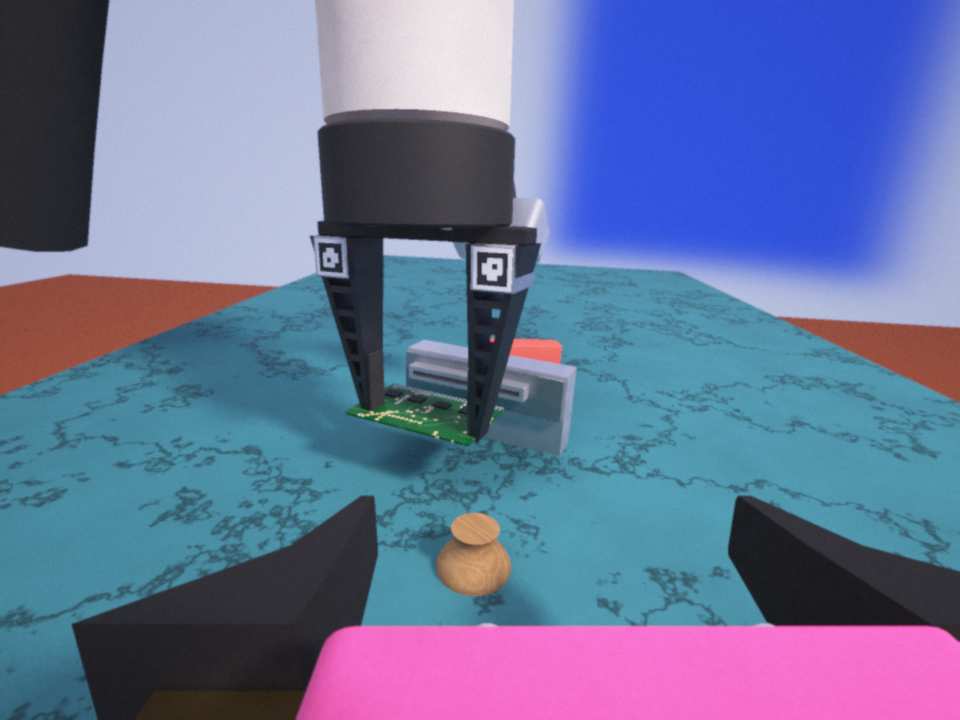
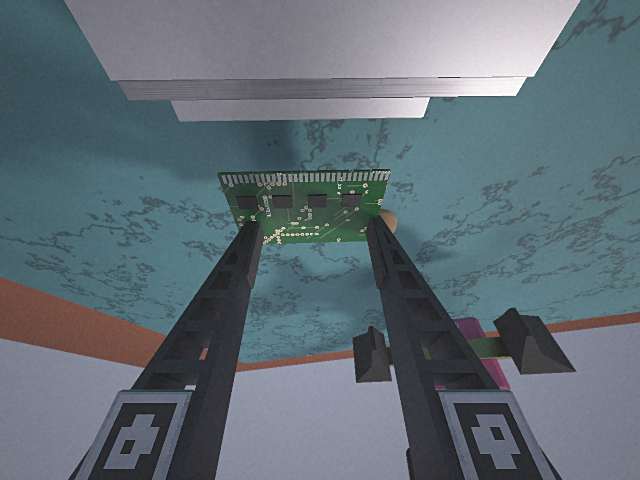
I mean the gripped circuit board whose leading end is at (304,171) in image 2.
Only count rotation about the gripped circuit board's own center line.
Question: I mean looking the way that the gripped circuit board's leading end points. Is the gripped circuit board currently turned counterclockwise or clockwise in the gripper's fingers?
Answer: clockwise
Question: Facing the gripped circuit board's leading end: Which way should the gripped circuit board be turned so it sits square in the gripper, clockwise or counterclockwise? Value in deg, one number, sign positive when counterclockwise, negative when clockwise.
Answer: -2
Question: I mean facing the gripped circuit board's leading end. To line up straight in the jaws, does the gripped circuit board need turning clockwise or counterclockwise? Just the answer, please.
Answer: clockwise
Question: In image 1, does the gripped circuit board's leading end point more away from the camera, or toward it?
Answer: away
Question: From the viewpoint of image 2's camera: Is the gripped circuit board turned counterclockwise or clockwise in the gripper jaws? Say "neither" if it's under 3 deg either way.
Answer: neither
